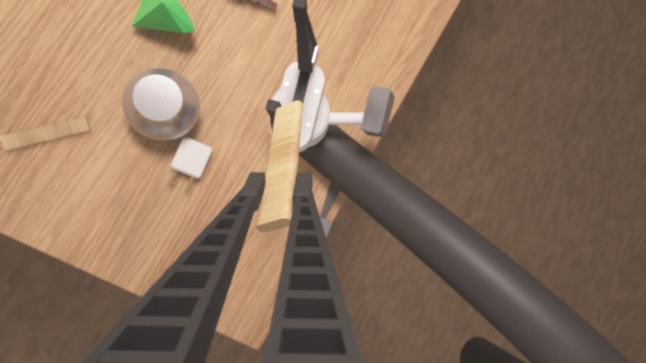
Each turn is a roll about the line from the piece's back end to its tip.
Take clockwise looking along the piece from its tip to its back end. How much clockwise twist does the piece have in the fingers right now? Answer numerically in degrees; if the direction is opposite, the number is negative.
26
